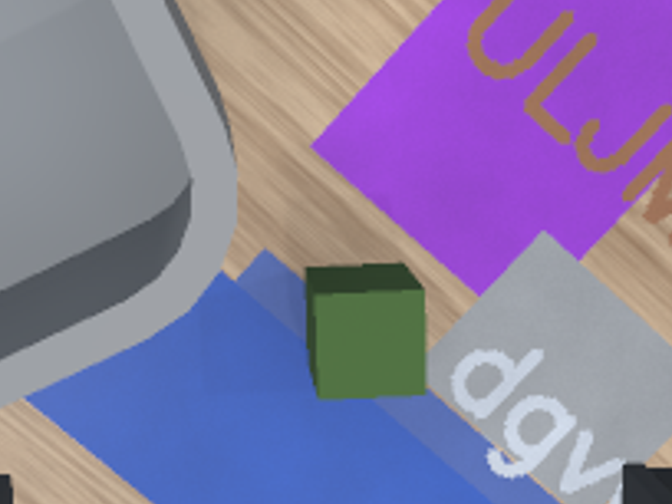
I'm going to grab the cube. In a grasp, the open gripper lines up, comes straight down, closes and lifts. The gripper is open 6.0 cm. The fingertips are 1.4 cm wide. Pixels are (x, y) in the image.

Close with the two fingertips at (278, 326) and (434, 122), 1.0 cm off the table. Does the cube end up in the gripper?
No
